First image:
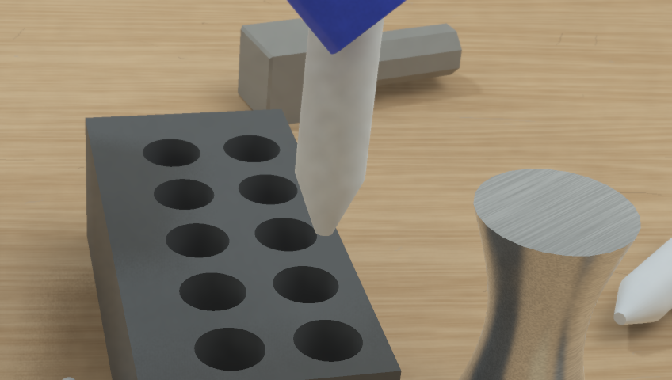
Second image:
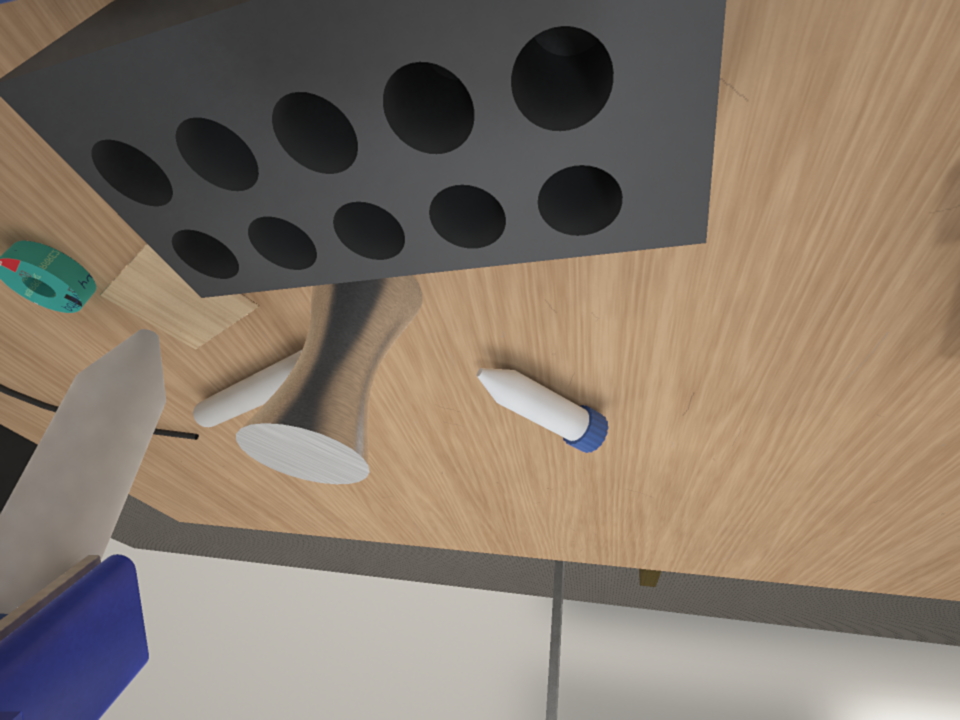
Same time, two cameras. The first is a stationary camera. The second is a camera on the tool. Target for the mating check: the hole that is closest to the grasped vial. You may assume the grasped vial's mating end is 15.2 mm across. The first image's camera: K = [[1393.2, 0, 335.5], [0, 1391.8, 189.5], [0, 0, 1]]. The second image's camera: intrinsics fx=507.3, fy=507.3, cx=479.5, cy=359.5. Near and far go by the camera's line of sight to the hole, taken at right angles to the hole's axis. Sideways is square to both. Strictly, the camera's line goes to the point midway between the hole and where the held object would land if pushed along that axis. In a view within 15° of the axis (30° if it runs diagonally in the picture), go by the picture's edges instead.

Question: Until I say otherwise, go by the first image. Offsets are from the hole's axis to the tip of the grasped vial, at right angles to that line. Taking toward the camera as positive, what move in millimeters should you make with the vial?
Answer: 2.1 mm
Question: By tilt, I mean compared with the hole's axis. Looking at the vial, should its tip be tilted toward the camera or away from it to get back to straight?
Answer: away
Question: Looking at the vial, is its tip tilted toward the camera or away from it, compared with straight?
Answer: toward
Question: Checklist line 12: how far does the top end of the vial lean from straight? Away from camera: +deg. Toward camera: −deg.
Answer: 8°
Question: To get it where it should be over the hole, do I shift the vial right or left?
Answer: right
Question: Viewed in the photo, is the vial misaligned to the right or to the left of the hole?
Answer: Left
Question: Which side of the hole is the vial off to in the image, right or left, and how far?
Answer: Left, 3.1 mm
